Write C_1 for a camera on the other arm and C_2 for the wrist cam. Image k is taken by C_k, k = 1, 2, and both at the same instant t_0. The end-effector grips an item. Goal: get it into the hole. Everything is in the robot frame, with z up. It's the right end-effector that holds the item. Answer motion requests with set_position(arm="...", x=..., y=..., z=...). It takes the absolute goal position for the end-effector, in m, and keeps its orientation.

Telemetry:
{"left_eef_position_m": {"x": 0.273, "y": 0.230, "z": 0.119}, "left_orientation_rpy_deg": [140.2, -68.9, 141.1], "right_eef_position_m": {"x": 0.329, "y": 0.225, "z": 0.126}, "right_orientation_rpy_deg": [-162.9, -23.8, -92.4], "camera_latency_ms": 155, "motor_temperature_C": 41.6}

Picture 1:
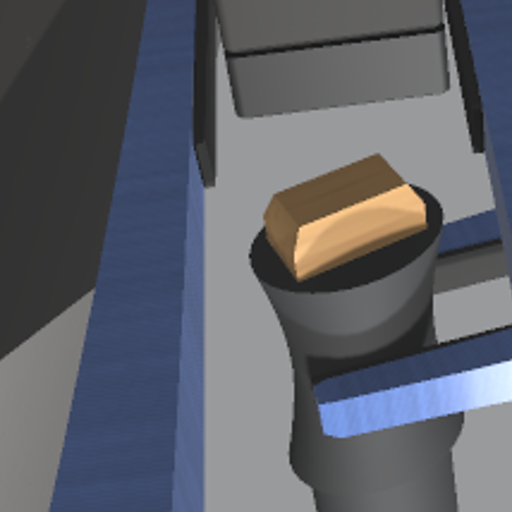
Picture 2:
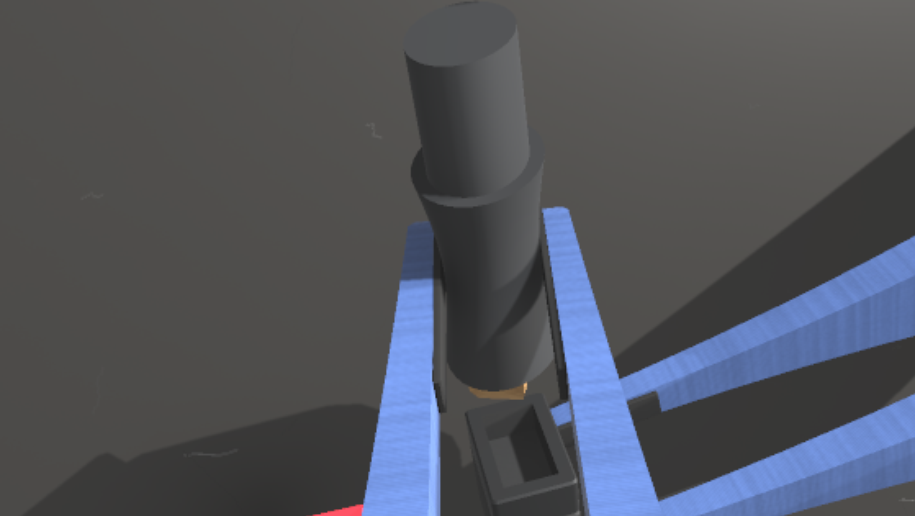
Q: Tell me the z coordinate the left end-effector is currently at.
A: 0.119

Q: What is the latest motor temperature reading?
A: 41.6 C
